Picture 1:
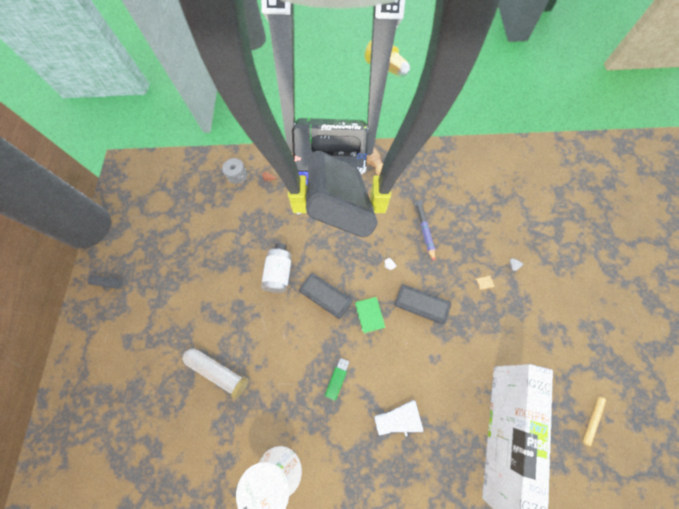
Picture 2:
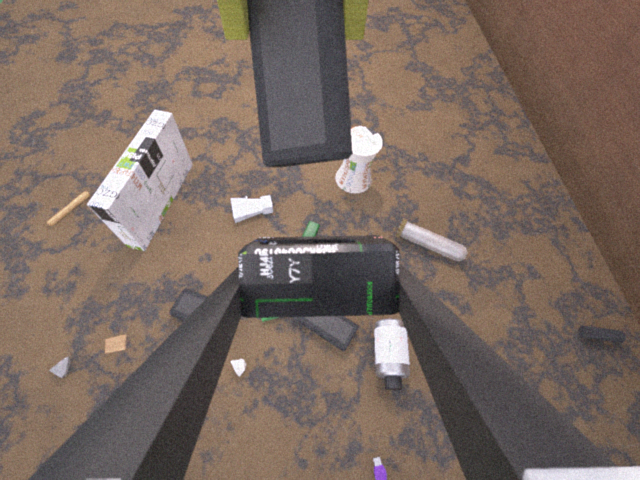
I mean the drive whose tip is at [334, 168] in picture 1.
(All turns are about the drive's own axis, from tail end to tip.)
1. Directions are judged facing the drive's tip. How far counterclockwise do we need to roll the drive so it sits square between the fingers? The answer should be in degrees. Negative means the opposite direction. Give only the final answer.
-25
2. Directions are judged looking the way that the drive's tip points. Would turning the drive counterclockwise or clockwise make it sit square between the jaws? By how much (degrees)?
counterclockwise, 25°
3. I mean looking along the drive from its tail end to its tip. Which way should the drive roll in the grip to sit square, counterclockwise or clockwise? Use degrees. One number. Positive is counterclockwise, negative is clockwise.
25
